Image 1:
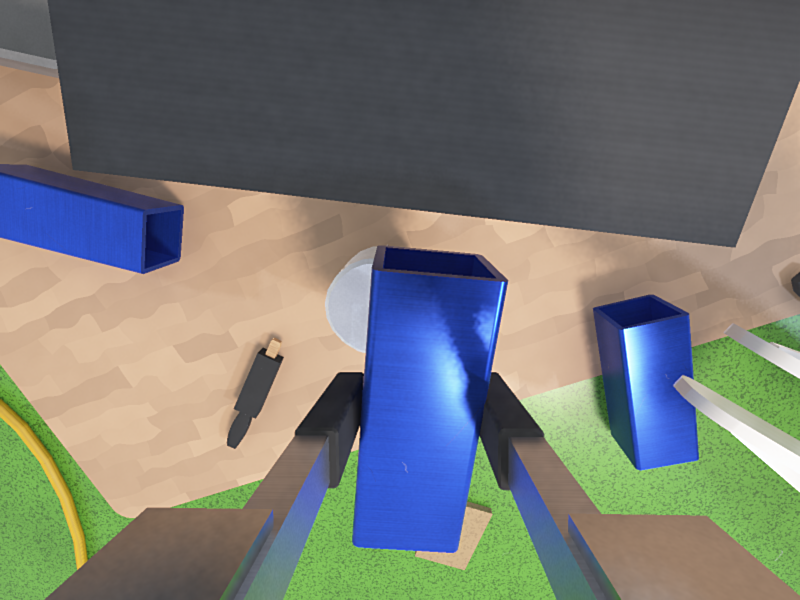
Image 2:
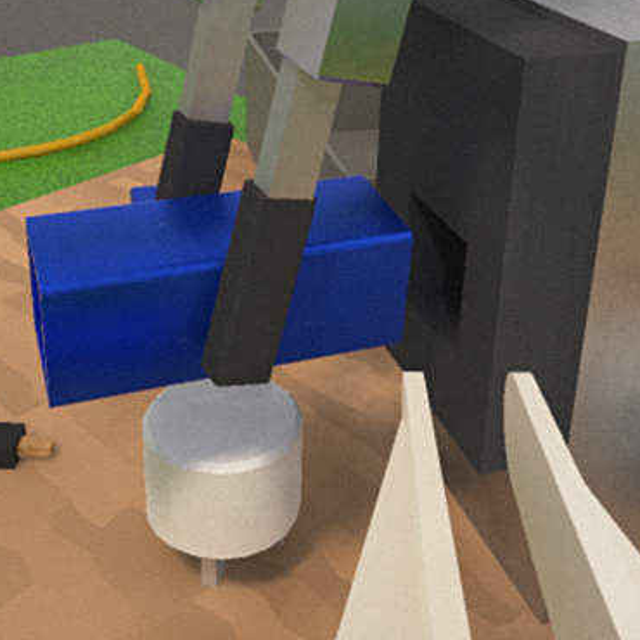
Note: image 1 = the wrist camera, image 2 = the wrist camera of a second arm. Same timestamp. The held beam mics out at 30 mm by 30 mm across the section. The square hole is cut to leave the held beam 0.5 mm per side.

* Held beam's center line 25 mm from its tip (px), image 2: [278, 272]
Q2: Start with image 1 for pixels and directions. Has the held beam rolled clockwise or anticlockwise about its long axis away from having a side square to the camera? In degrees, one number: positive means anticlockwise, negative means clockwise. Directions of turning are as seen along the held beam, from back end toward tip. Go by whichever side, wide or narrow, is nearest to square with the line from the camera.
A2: -7
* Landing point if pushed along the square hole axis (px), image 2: [443, 247]
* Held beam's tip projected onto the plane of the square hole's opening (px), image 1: [444, 192]
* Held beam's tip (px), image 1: [434, 261]
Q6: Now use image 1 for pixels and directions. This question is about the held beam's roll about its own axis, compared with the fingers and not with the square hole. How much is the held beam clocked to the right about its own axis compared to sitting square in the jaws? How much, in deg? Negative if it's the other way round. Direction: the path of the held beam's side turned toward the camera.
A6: 3
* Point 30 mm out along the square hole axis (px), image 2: [318, 289]
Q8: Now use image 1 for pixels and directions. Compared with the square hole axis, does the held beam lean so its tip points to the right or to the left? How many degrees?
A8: 1° left
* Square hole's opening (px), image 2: [432, 271]
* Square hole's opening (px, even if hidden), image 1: [424, 188]
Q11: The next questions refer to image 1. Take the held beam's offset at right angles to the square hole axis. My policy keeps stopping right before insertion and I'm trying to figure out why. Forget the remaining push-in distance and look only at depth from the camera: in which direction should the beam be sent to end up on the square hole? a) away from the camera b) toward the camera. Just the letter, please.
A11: a
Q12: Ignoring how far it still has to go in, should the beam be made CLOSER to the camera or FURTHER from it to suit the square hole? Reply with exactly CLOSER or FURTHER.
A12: FURTHER
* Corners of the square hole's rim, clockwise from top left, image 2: [409, 189], [467, 243], [456, 359], [402, 295]
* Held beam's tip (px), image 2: [379, 257]
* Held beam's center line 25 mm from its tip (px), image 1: [423, 351]
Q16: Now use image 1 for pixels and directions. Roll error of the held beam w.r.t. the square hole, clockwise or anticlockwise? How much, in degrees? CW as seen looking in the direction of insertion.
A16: 4° clockwise
